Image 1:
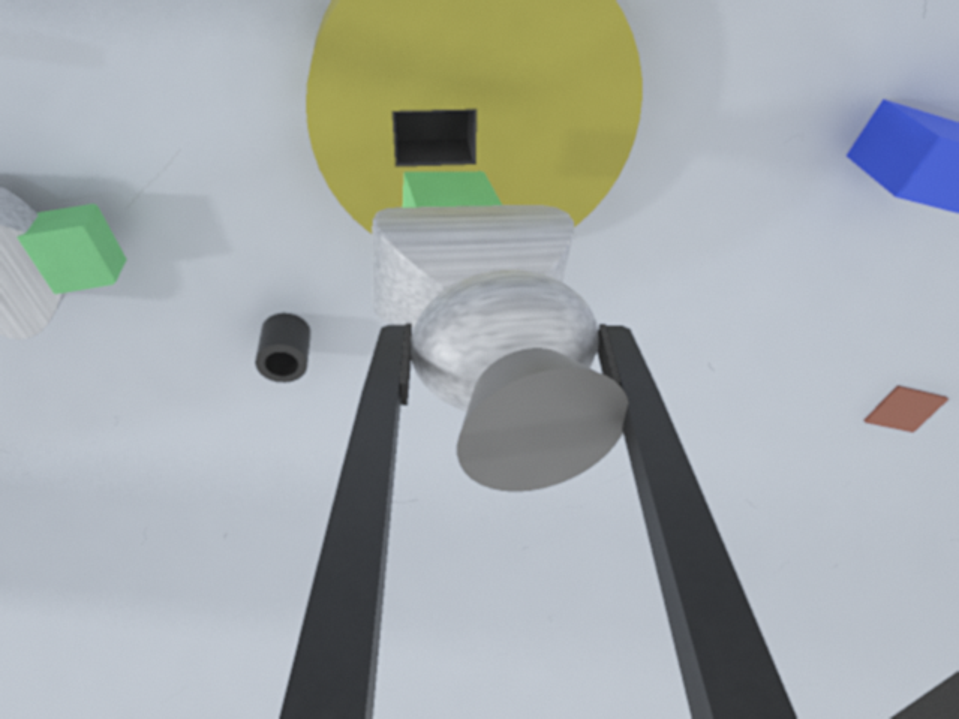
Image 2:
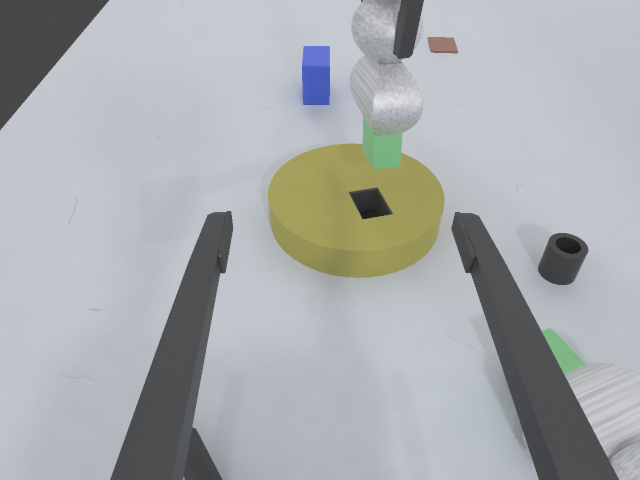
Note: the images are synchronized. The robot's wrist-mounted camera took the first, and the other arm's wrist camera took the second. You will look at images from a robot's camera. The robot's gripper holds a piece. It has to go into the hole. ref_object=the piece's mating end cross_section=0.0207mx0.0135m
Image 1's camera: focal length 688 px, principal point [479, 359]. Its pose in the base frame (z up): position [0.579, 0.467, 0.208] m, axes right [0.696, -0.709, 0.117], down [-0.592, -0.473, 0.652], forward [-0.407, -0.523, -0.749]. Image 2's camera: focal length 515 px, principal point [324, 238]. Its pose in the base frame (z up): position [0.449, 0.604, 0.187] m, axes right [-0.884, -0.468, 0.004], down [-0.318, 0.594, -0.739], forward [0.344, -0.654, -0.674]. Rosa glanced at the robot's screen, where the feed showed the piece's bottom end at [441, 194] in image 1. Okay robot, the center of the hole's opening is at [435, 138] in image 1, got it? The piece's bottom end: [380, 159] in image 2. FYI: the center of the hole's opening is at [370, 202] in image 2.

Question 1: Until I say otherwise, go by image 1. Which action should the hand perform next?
Swing the piece's tail end 7° to the left, pivoting on its tip. Roll it 5° anticlockwise, as seen from its tail end. Move the piece 0.7 mm to the right and 3.5 mm nearer to the camera. Then guide it straight in.
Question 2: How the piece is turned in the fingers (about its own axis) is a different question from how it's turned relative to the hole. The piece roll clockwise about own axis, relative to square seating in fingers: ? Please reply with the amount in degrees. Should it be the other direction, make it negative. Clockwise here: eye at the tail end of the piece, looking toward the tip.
5
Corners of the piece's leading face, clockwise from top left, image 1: [405, 171], [481, 171], [475, 215], [403, 217]
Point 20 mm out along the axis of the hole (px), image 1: [440, 169]
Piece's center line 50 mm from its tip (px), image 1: [490, 308]
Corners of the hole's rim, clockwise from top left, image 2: [350, 192], [376, 188], [391, 213], [363, 218]
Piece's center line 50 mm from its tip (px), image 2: [385, 55]
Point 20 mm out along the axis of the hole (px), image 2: [372, 171]
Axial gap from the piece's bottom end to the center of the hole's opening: 26.9 mm
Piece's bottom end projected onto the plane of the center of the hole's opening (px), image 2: [376, 201]
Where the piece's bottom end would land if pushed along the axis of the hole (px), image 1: [434, 150]
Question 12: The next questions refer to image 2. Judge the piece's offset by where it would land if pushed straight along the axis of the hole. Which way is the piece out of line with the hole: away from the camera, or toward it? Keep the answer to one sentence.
It is out of line away from the camera.
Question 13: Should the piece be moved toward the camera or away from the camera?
toward the camera
